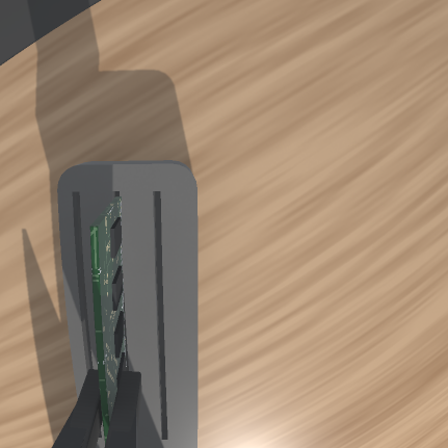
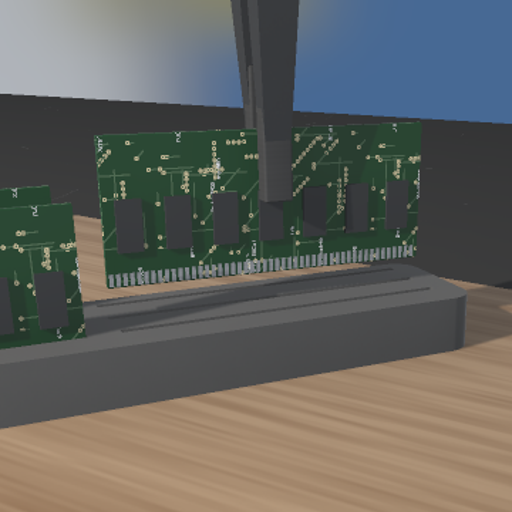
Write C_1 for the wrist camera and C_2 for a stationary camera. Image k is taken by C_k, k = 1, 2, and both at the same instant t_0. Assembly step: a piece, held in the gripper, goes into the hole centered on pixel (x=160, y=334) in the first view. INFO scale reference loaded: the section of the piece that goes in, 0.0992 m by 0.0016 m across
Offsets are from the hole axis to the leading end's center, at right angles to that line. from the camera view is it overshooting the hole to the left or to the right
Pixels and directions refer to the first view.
to the left
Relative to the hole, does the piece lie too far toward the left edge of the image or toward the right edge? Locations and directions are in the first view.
It lies too far toward the left edge.
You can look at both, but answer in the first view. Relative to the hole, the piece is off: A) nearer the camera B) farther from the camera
B
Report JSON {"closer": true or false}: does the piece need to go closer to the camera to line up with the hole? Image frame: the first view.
{"closer": true}
